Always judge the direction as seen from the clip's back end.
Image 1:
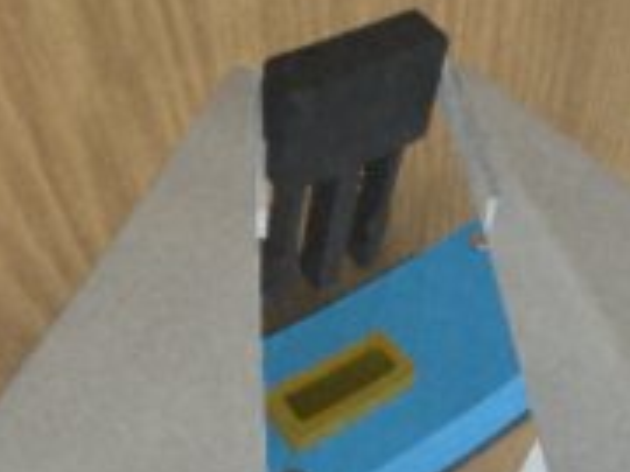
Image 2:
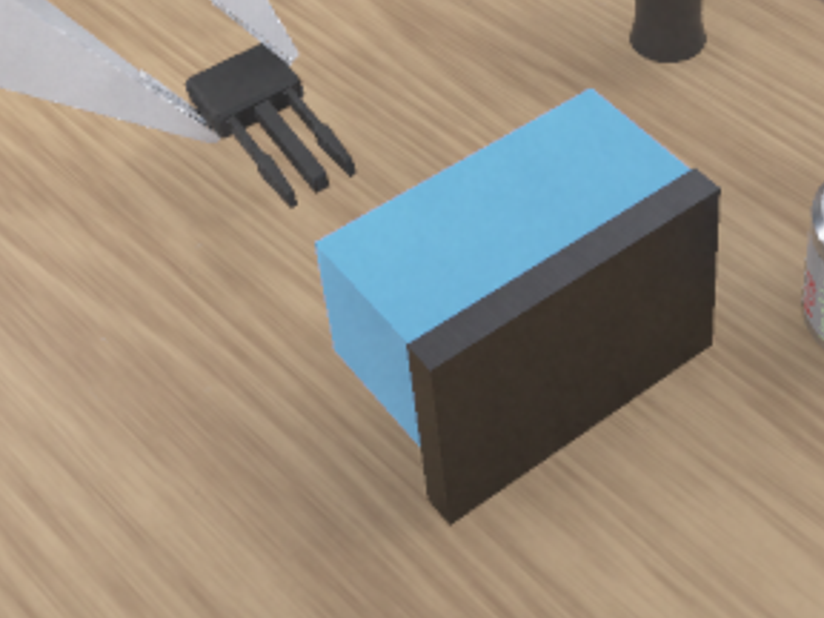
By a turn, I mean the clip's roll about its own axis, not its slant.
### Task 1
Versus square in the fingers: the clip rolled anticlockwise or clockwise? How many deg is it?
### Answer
28° anticlockwise
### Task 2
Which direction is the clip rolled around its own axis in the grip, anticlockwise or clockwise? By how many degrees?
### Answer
28° anticlockwise
